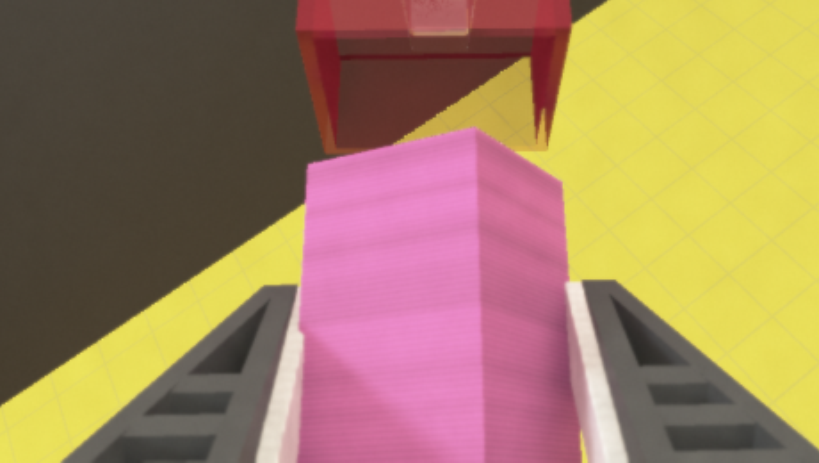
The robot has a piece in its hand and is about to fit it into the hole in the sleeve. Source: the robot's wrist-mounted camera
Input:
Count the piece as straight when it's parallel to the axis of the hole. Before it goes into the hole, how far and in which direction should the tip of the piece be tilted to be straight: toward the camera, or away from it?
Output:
7° away from the camera

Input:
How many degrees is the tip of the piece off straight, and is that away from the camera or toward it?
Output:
7°, toward the camera
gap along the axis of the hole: 4.4 mm

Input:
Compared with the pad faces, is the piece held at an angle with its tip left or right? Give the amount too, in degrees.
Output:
0 degrees

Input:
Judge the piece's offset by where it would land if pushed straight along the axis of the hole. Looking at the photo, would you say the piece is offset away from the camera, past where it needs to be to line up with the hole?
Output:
Yes

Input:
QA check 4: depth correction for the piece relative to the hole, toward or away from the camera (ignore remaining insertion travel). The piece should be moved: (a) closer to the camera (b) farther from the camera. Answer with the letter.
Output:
a
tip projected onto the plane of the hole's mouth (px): (439, 133)

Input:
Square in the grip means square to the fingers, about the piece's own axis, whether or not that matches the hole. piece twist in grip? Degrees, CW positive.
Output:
-31°
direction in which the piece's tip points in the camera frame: [-0.02, -0.89, 0.45]
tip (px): (439, 173)

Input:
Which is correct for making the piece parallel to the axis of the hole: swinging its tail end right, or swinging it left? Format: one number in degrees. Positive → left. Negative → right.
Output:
0

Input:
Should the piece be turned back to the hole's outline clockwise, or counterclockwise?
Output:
clockwise

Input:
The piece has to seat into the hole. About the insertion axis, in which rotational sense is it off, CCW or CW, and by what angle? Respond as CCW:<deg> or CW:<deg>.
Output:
CCW:31
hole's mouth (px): (435, 97)
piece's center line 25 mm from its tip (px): (442, 447)
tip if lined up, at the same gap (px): (436, 139)

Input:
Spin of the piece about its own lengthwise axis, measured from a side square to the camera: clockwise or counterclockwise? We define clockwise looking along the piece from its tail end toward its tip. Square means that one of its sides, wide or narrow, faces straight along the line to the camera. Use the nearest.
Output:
counterclockwise
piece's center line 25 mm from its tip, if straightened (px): (442, 443)
